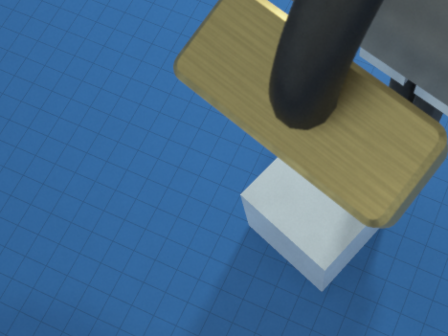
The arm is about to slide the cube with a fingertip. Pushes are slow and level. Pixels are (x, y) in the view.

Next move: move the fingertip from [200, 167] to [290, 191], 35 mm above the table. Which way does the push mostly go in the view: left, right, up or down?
right

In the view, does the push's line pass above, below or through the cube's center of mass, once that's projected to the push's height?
Through it

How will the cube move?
It slides along with almost no turn.
